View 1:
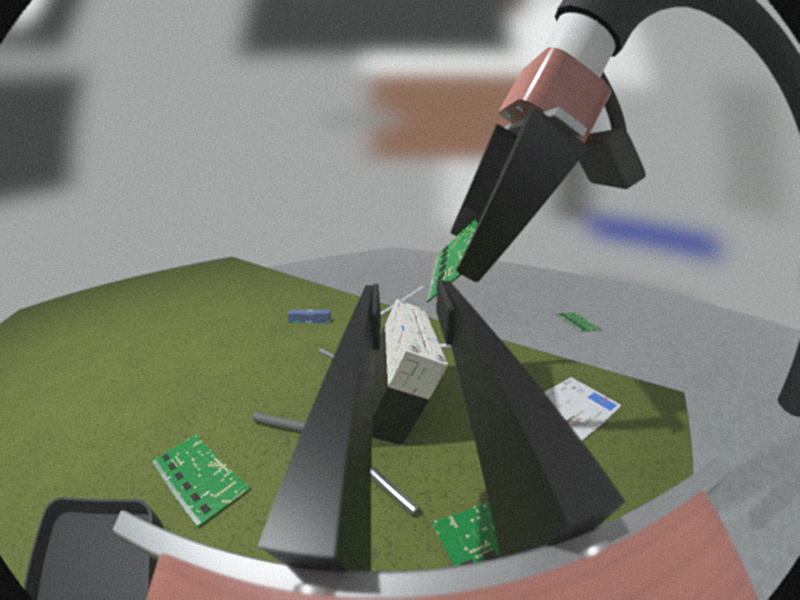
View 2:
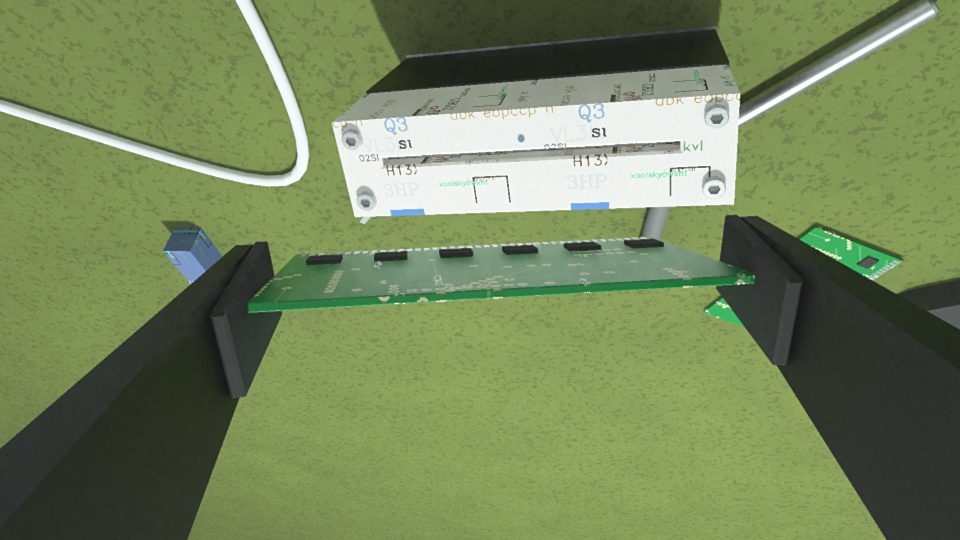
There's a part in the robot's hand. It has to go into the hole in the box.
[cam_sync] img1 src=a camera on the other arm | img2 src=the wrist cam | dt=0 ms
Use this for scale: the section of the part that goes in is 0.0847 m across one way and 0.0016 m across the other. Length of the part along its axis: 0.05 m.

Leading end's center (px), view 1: [432, 275]
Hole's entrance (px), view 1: [419, 326]
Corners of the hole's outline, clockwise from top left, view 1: [412, 309], [415, 310], [428, 349], [425, 348]
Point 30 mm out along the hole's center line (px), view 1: [434, 294]
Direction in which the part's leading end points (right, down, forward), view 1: [-0.65, 0.57, 0.50]
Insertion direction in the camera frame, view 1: [-0.39, 0.89, 0.25]
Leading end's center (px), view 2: [478, 248]
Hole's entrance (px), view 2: [523, 154]
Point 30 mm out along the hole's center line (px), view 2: [504, 198]
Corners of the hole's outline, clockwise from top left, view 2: [384, 158], [676, 142], [676, 151], [386, 166]
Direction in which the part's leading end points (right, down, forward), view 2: [-0.11, -0.18, 0.98]
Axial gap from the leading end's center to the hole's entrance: 42.8 mm
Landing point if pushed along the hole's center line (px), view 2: [509, 178]
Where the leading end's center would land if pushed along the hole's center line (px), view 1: [411, 321]
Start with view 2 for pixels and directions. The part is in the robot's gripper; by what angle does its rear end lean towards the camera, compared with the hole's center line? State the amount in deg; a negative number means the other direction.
26
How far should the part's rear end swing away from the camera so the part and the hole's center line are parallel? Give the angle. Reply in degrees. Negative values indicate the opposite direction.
26
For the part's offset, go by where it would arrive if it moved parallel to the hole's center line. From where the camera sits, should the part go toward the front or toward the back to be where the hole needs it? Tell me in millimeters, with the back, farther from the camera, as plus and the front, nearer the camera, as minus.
-8.3 mm
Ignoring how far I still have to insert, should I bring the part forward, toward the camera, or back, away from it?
I should bring it forward.
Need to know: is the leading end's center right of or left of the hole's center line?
Left
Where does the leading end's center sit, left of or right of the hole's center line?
Left
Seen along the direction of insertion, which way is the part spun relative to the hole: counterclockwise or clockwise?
It's spun clockwise.
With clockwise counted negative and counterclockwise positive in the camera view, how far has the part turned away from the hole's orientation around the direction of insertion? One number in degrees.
-5°
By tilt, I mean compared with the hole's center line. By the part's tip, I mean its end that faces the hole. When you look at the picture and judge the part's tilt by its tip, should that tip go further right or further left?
The tip should go further right.
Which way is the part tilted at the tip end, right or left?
Left
